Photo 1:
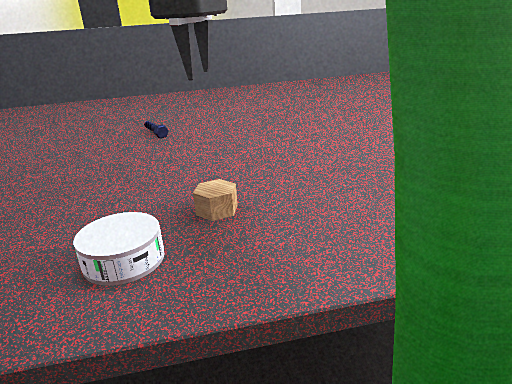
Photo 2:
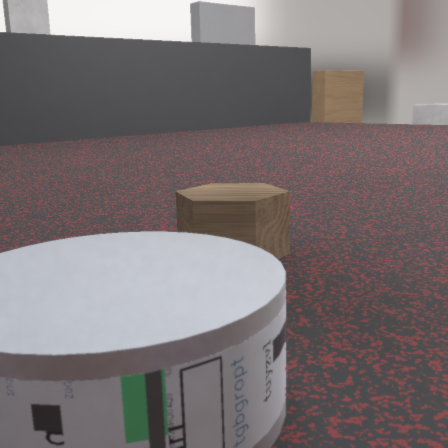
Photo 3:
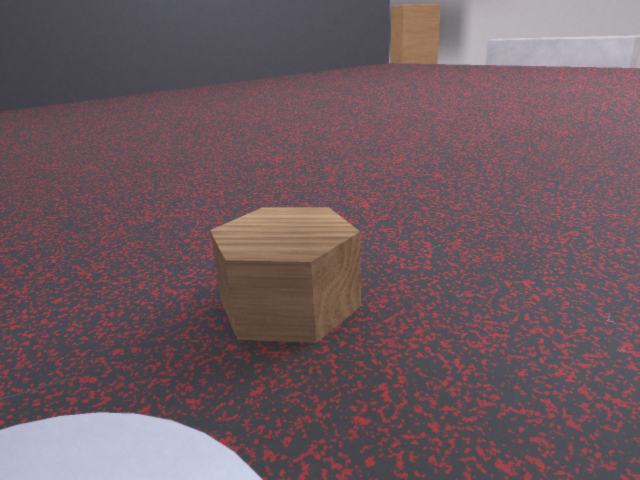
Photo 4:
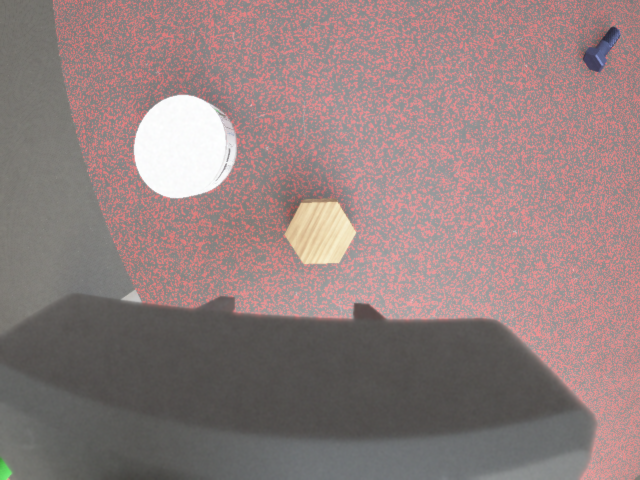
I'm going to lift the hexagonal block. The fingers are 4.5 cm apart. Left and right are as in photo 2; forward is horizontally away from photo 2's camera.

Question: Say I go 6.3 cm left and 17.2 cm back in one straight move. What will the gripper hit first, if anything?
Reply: Nothing
